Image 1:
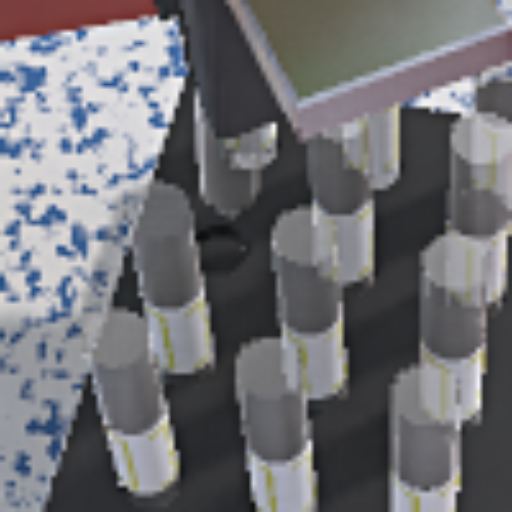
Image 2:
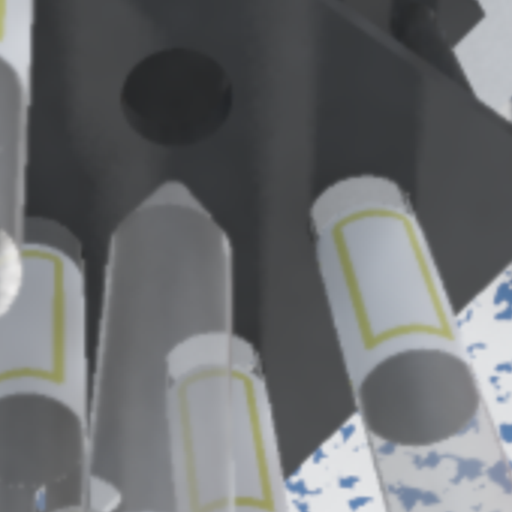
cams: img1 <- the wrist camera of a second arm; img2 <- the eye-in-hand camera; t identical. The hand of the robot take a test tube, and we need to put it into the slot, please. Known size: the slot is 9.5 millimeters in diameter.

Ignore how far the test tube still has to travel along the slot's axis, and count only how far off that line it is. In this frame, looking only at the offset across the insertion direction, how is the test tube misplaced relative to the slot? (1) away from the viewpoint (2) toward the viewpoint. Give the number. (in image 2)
1
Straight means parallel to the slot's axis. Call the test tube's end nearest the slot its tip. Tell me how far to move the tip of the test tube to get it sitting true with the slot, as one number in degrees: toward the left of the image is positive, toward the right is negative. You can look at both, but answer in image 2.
6°
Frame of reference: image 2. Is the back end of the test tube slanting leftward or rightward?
It slants leftward.
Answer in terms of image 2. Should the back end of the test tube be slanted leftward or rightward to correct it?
It should be slanted rightward.
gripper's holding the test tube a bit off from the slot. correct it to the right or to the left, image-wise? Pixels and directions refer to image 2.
to the right
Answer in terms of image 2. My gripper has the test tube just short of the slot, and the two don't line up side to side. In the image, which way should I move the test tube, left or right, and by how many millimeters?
Right, 1 mm
